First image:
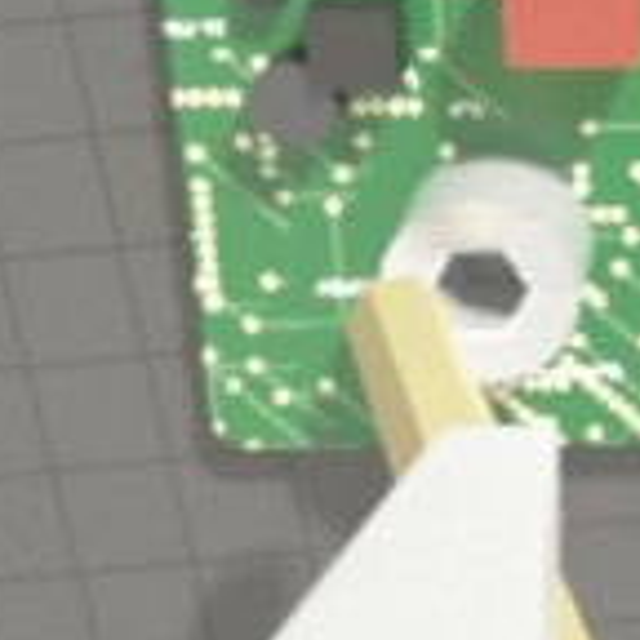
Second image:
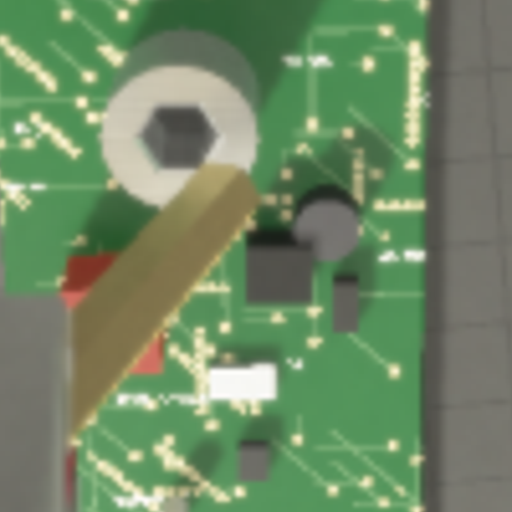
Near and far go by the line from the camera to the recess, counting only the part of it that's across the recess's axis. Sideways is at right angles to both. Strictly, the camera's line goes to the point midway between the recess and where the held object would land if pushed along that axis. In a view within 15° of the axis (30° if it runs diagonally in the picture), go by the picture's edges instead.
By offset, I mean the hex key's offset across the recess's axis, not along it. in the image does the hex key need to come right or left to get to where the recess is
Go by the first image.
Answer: right
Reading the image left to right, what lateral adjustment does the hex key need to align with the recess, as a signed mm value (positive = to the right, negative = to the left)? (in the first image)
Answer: +6 mm
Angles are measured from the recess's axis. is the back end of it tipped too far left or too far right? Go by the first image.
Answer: right
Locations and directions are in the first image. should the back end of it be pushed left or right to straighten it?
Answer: left
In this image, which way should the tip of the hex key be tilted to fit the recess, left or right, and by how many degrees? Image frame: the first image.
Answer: Right, 17.4 degrees
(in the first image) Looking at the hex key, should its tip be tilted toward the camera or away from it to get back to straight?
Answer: toward
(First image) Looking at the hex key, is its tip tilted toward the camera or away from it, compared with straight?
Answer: away
